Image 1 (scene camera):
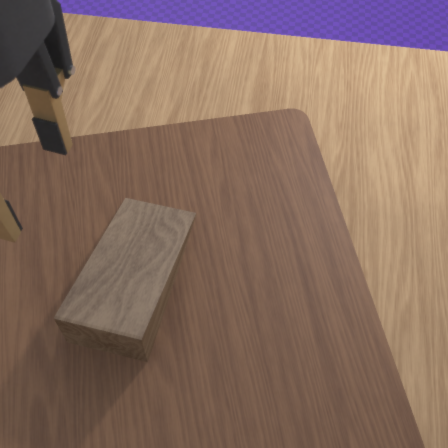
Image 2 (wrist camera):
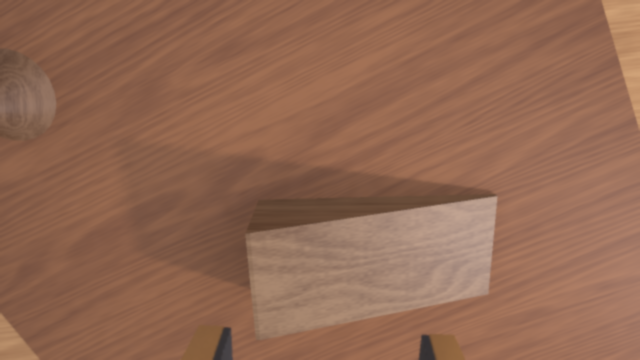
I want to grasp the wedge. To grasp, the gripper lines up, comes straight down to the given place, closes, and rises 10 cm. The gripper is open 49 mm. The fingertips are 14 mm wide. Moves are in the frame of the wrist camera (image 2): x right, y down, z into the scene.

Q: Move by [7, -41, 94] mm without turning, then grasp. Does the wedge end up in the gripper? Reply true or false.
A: false

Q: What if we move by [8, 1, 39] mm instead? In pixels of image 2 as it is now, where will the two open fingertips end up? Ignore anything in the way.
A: [277, 311] and [419, 316]

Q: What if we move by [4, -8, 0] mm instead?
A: [247, 318] and [433, 325]
